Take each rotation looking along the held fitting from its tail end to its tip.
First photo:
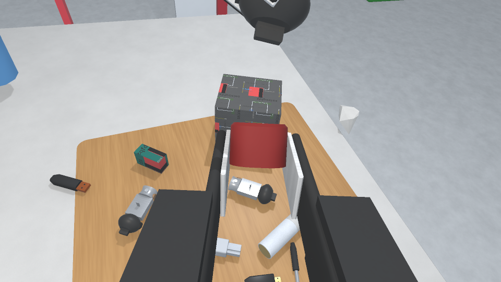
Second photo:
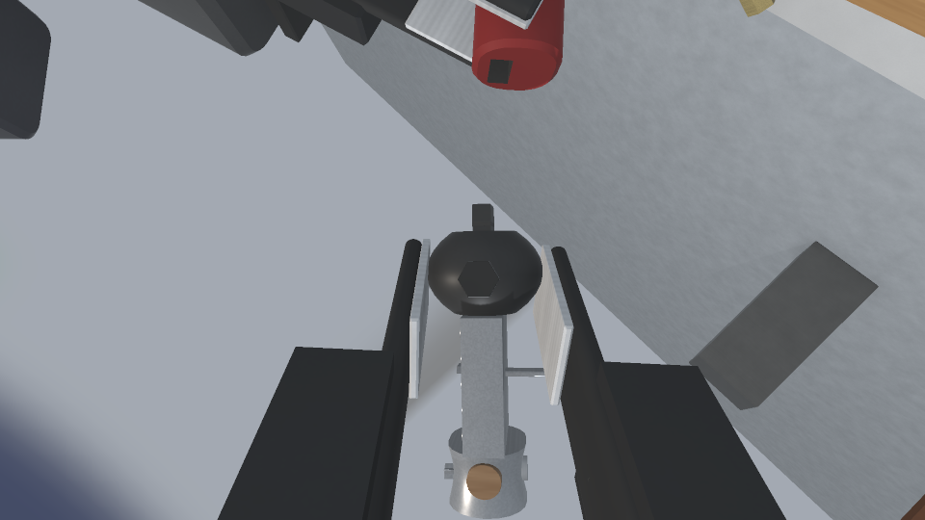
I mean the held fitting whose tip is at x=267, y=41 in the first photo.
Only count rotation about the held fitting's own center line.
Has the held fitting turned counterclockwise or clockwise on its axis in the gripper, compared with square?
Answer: Counterclockwise
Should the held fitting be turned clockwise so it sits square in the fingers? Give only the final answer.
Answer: Yes
